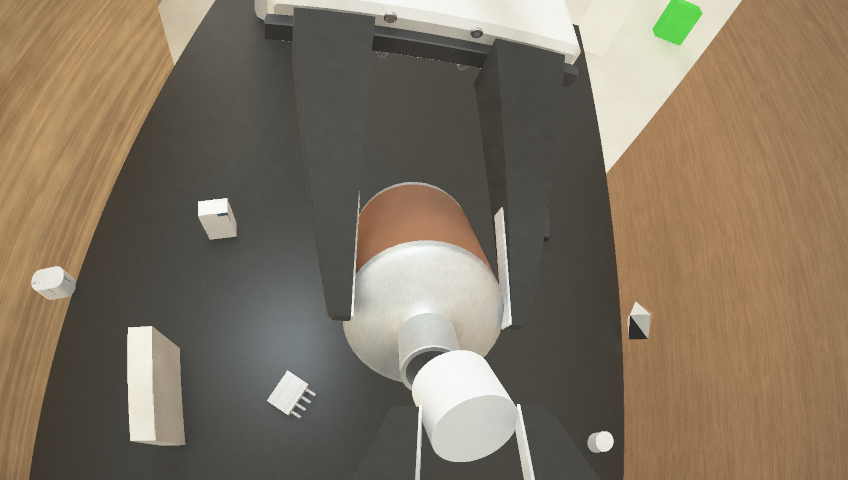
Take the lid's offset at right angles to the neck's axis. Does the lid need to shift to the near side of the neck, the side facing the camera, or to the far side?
near

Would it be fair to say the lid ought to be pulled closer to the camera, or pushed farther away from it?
pulled

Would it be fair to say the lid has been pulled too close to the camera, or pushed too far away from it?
pushed

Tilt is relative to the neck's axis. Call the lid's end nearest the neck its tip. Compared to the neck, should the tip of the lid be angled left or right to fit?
Right.

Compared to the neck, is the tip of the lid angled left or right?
Left.

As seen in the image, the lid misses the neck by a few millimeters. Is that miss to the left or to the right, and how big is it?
To the right, 4 mm
